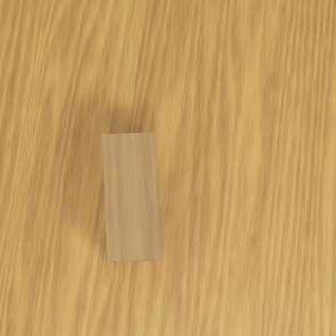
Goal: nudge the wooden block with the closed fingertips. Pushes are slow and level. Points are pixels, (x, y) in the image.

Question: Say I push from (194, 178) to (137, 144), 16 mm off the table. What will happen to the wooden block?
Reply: It slides, and turns counterclockwise by about 25° (seen from above).
